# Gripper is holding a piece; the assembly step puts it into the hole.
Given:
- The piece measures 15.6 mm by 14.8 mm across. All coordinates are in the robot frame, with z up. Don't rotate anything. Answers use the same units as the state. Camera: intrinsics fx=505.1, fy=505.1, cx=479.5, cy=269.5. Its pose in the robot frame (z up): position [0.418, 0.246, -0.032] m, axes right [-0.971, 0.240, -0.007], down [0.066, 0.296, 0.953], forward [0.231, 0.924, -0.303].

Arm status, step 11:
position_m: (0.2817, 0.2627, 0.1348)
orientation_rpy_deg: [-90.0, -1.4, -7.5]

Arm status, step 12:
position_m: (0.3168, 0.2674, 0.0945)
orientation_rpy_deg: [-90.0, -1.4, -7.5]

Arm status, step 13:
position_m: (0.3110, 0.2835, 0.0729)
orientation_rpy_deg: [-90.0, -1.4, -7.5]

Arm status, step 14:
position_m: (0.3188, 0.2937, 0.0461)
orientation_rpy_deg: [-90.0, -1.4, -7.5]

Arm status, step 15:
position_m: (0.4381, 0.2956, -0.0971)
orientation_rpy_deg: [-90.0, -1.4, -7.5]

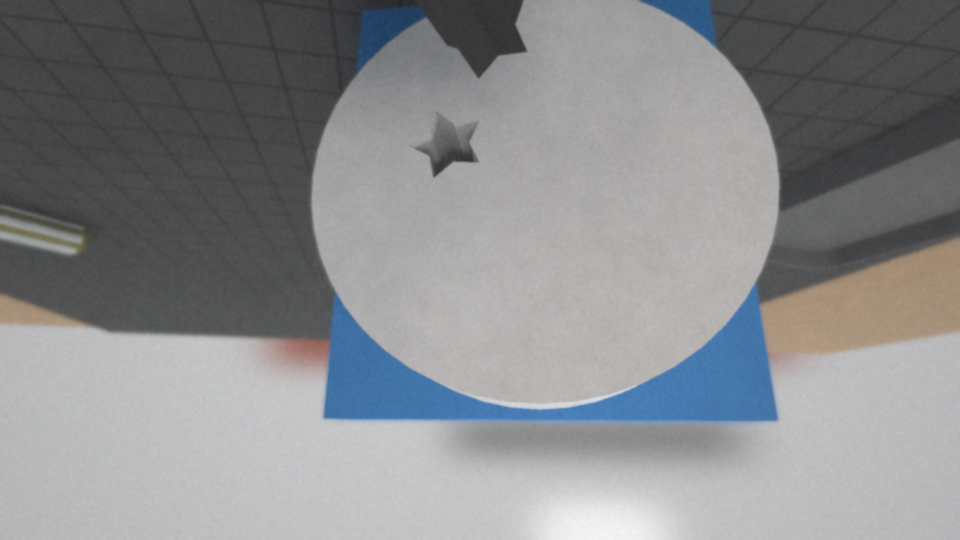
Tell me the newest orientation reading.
[-90.0, -1.4, -7.5]
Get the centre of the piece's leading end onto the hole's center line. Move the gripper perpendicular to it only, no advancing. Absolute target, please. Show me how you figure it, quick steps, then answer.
Now at (0.4381, 0.2956, -0.0971)
Move by (0.0141, -0.0019, -0.0019)
x: 0.4381 + 0.0141 = 0.4522
y: 0.2956 - 0.0019 = 0.2937
z: -0.0971 - 0.0019 = -0.0990
Final answer: (0.4522, 0.2937, -0.0990)
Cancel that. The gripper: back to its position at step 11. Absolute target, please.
(0.2817, 0.2627, 0.1348)
